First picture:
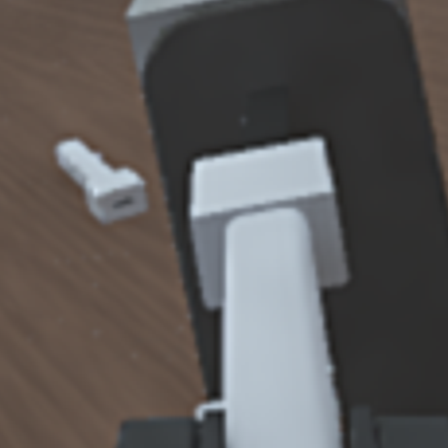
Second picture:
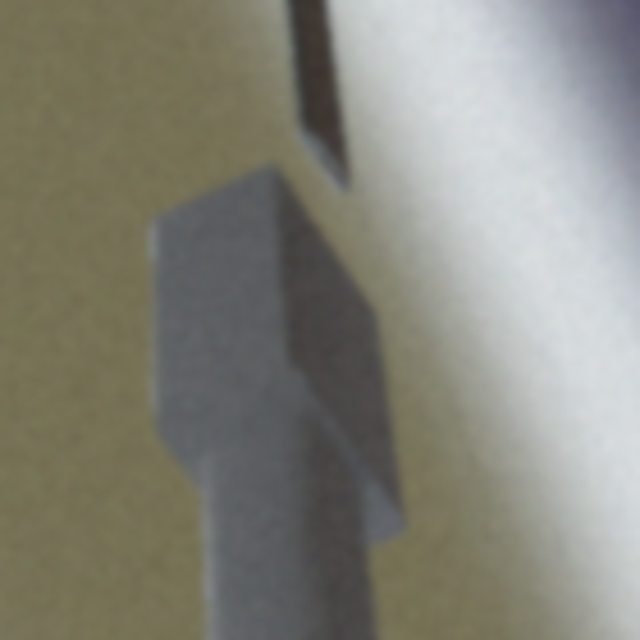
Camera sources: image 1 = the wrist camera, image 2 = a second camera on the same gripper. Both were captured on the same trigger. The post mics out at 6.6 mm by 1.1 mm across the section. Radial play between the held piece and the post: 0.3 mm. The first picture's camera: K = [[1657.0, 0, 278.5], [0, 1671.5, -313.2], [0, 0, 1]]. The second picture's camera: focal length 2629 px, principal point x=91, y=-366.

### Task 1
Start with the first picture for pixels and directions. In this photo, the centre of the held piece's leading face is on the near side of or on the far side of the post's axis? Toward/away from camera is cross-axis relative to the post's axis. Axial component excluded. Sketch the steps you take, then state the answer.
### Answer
The first picture: leading end at x=264, y=190, post at x=262, y=207
The second picture: leading end at x=265, y=268, post at x=325, y=163
Let g be the gap along the axis, d the offset away from the first picture's camera, and s the offset to the right in the first picture
s ≈ 0.2 mm
In the first picture it looks -1.9 mm out along the axis: 0.29 g + 0.96 d = -1.9
In the second picture it looks 6.5 mm out along the axis: 0.62 g - 0.15 d - 0.77 s = 6.5
Solving: g = 9.6 mm, d = -4.9 mm
=> Near side

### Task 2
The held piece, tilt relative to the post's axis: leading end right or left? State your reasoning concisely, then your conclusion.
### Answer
Leading end at x=264, y=190
50 mm back along its center line: x=278, y=370
If it were straight, that would be at x=258, y=366
The difference has a component of 20.8 px right
At about 11.67 px/mm, that's 20.8 / 11.67 = 1.8 mm
Its rear end leans asin(1.8 / 50) = 2° that way, so its leading end points left
=> Left

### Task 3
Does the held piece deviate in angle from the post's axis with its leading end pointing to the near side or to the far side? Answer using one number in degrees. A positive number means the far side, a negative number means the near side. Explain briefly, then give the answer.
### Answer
If it were straight, the held piece would be seen about 17° from end-on
It's seen about 17° from end-on
Its rear end leans 17 - 17 = 0°
=> 0
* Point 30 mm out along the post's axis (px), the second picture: x=362, y=476
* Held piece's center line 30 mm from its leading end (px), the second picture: x=291, y=602
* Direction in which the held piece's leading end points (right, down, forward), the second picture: [0.01, -0.42, 0.91]
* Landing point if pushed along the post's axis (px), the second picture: x=258, y=178
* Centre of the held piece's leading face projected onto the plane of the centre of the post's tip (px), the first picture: x=265, y=166
